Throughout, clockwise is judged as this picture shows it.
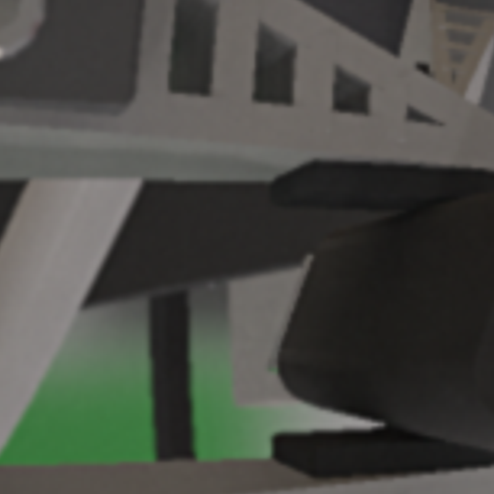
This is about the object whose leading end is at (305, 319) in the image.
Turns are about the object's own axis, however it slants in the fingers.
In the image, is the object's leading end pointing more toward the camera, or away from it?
Away

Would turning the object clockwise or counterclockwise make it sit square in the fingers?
Counterclockwise
